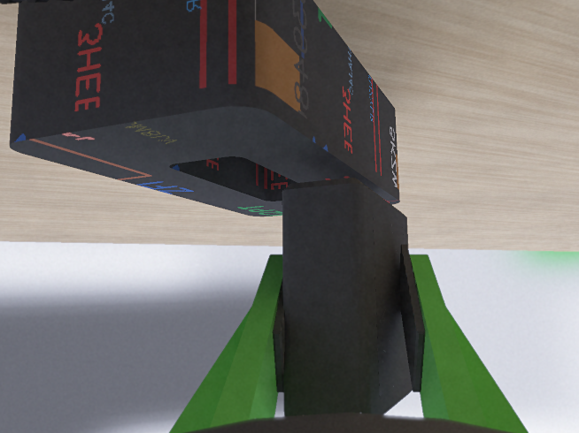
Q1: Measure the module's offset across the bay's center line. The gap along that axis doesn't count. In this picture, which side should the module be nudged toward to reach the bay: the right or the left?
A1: It should be nudged toward the left.

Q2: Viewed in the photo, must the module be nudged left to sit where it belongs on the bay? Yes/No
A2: Yes

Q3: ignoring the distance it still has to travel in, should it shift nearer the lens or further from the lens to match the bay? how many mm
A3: further from the lens, 7.9 mm

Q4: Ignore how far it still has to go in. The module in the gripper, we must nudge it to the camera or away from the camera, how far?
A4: Away from the camera, 7.9 mm.
